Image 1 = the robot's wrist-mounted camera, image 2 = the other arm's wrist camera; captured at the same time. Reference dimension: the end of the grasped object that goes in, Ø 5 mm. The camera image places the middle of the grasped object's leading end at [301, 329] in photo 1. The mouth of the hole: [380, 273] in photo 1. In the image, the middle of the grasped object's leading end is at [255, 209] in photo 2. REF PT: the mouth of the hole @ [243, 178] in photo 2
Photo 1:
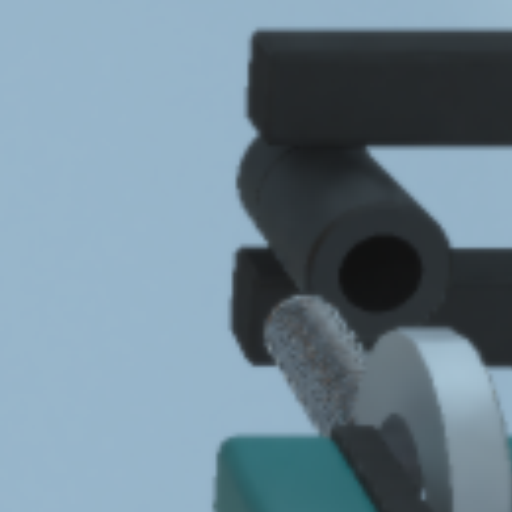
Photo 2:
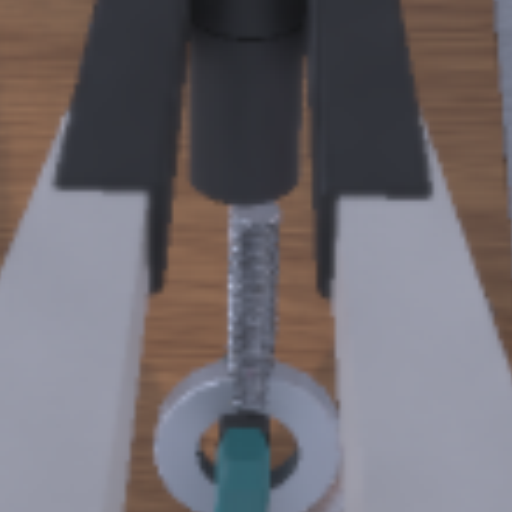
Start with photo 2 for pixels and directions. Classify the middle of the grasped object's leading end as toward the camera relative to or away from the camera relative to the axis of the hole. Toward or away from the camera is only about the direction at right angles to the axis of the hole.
Away
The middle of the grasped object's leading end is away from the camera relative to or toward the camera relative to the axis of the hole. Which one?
Away
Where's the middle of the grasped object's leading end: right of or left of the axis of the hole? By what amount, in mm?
Right, 1.2 mm
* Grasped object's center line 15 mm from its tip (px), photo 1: [360, 418]
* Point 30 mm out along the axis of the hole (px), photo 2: [236, 445]
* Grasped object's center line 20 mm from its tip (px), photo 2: [250, 379]
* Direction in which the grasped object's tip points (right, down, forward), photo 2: [0.03, -0.93, -0.36]
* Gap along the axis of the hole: 7.7 mm
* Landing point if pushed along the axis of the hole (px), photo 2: [257, 139]
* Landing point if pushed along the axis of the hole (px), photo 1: [276, 290]
